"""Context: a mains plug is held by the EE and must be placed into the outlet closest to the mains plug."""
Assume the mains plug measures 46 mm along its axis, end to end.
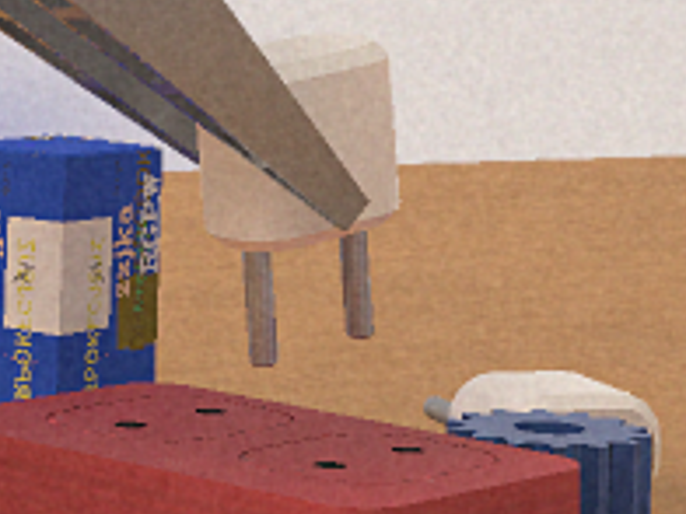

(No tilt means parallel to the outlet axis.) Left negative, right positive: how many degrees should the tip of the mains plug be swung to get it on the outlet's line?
-6°
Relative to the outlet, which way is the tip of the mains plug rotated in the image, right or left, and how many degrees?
Right, 6 degrees
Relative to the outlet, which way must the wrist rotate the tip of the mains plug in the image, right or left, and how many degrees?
Left, 6 degrees
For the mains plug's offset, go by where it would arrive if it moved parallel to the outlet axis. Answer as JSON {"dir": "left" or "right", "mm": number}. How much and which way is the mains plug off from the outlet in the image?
{"dir": "left", "mm": 9}
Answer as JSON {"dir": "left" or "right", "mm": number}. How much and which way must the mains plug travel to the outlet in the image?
{"dir": "right", "mm": 9}
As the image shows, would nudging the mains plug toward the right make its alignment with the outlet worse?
No
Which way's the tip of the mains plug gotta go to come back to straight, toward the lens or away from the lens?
Toward
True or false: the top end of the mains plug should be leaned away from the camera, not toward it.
True
